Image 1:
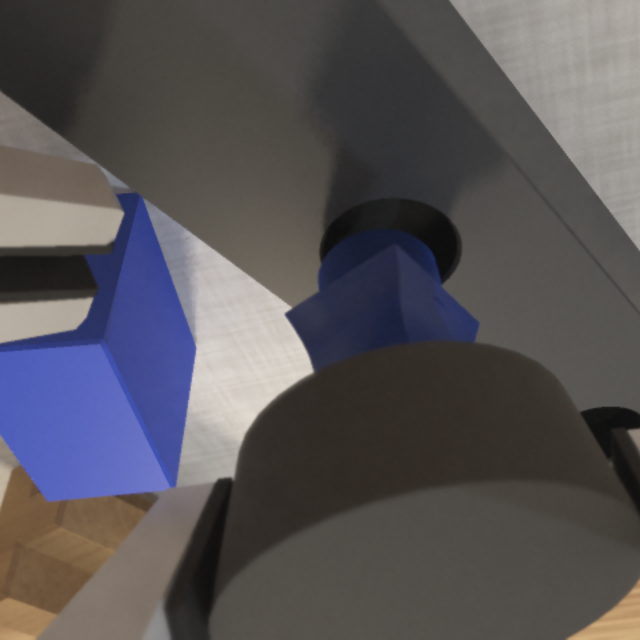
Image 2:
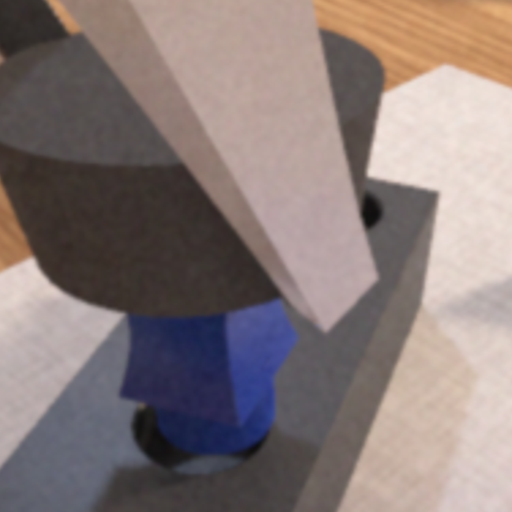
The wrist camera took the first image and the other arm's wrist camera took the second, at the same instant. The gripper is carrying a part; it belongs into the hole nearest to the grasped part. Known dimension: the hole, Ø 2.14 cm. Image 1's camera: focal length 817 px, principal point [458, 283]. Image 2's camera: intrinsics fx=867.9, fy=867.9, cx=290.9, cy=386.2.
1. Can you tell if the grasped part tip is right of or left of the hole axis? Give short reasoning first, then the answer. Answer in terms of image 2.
Tip at [217, 416], hole at [201, 422]
Gap along the axis ≈ 2.3 mm
Pushed straight in, it lands at [217, 427]
Its miss has a component of 16.1 px right
Scale that way ≈ 6.18 px/mm
Offset = 16.1 / 6.18 = 2.6 mm
=> right
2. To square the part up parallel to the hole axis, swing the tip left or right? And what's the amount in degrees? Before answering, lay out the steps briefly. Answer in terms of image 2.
Tip at [217, 416]
30 mm back along its center line: [199, 253]
If it were straight, that would be at [211, 261]
The difference has a component of 11.8 px left
At about 7.3 px/mm, that's 11.8 / 7.3 = 1.6 mm
Its tail end leans asin(1.6 / 30) = 3° that way, so its tip points right
=> left, 3°
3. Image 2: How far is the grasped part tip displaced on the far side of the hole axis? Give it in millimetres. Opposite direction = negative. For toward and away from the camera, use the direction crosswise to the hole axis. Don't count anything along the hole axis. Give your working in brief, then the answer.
Image 2: tip at [217, 416], hole at [201, 422]
Image 1: tip at [377, 271], hole at [391, 253]
Let g be the gap along the axis, d the offset away from image 2's camera, and s the offset to the right in image 2
s ≈ 2.6 mm
In image 2 it looks 0.7 mm out along the axis: 0.71 g + 0.71 d - 0.01 s = 0.7
In image 1 it looks -2.5 mm across the axis (right is positive): 0.87 d - 0.5 s = -2.5
Solving: g = 2.4 mm, d = -1.4 mm
=> -1.4
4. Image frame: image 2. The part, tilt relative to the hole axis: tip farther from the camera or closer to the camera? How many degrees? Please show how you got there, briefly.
Tip at [217, 416]
30 mm back along its center line: [199, 253]
If it were straight, that would be at [211, 261]
The difference has a component of 9.1 px farther from the camera
At about 4.15 px/mm, that's 9.1 / 4.15 = 2.2 mm
Its tail end leans asin(2.2 / 30) = 4° that way, so its tip points closer to the camera
=> closer, 4°
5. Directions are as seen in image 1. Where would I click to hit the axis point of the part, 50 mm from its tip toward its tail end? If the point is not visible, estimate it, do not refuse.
[432, 567]
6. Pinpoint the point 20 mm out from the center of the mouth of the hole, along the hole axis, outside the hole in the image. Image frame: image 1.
[398, 349]
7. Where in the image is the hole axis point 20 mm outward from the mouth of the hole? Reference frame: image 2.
[196, 326]
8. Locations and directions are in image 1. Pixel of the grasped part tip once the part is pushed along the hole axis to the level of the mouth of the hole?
[376, 261]
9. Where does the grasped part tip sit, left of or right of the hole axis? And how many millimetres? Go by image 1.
left, 2.4 mm
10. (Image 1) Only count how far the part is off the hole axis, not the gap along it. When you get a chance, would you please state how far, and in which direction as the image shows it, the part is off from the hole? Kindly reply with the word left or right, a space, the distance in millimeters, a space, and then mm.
left 2.4 mm
